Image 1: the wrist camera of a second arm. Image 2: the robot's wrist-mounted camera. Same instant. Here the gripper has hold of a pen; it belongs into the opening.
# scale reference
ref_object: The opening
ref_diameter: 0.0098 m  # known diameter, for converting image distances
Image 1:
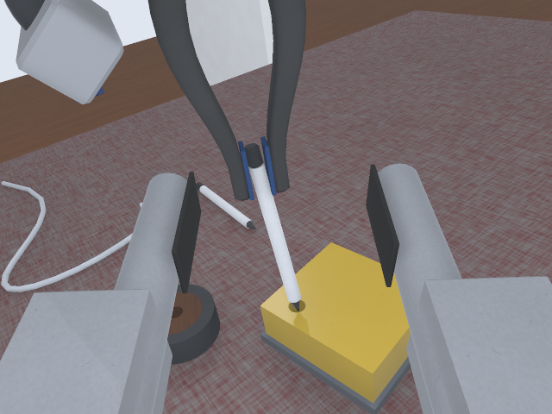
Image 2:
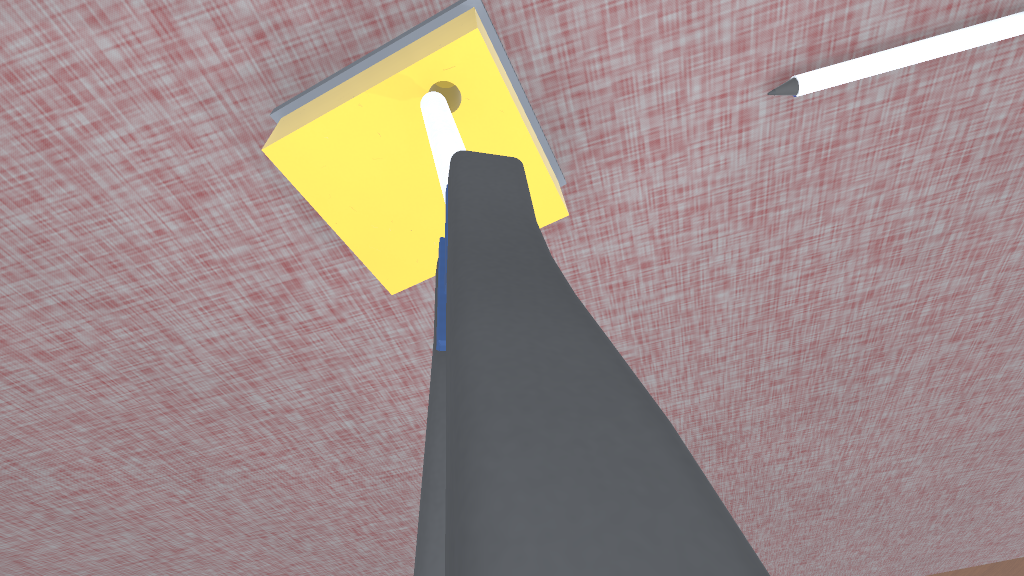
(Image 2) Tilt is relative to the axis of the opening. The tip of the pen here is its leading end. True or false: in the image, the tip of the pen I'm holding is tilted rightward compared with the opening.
False
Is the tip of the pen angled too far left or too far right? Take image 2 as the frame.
Too far left
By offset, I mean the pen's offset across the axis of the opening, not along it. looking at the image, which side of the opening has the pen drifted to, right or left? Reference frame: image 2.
left
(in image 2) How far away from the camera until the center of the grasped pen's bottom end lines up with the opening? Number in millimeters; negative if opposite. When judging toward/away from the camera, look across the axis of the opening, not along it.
0
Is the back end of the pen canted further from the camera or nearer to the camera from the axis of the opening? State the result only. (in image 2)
nearer
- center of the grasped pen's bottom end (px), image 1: (298, 311)
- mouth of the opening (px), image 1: (297, 305)
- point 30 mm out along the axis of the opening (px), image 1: (290, 266)
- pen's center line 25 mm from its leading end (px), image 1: (288, 275)
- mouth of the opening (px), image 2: (444, 97)
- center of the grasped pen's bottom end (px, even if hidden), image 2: (430, 95)
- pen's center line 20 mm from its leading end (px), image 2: (437, 117)
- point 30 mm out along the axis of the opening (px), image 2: (443, 142)
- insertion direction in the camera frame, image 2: [-0.09, -0.65, 0.75]
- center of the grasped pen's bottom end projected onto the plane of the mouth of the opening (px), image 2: (430, 95)
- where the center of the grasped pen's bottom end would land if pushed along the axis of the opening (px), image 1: (298, 311)
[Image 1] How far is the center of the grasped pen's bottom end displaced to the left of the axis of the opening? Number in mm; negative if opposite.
0
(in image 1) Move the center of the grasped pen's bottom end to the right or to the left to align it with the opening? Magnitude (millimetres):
0 mm
